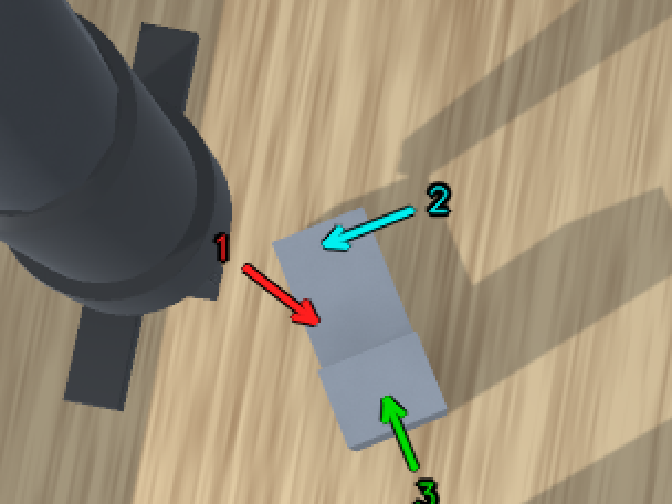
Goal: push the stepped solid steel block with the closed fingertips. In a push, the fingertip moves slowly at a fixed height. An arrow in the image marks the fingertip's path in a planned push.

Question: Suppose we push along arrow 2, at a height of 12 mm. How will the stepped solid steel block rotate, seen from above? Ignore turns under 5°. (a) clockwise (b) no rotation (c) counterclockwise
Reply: c
